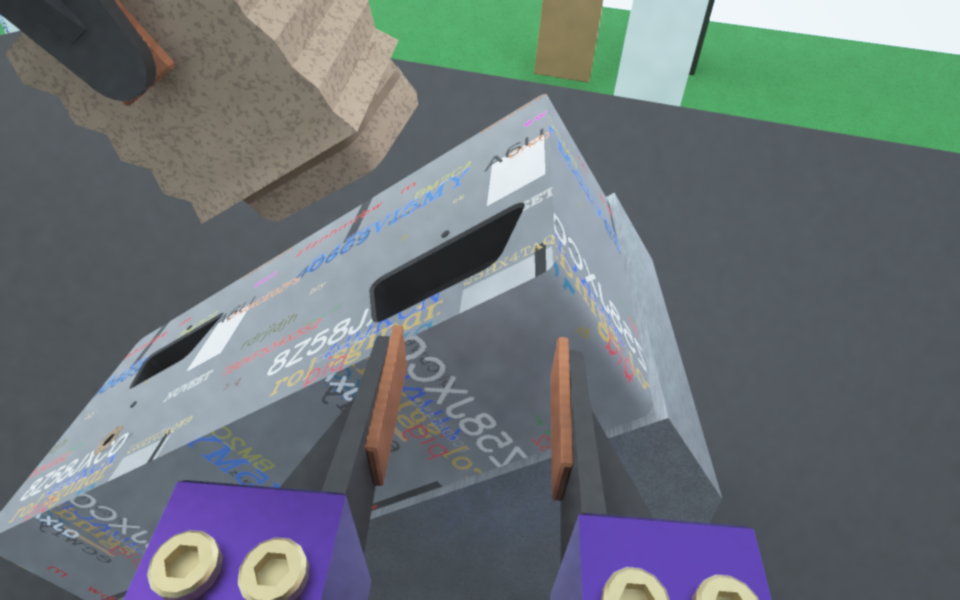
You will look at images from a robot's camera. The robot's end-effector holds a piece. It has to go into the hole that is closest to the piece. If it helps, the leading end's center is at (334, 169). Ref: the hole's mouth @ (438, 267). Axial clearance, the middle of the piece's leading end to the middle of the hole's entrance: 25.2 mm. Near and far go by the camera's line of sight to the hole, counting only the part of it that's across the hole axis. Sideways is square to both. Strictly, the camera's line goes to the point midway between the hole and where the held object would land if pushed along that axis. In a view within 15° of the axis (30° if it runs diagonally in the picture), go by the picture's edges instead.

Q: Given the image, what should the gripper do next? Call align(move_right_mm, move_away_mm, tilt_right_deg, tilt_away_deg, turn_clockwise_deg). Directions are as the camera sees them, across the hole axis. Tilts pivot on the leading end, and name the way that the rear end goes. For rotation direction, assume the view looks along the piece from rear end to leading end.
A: align(3.1, -2.0, 5, 8, -10)
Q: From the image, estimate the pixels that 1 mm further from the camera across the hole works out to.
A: 2.1
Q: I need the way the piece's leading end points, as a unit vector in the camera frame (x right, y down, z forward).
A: [0.56, 0.58, 0.59]
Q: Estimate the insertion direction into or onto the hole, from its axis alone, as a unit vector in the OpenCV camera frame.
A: [0.55, 0.69, 0.47]
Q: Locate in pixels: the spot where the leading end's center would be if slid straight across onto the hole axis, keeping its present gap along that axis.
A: (350, 159)
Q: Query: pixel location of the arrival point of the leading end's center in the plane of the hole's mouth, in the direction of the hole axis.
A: (422, 274)
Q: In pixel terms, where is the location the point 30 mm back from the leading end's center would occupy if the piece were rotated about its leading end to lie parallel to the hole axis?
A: (197, 4)
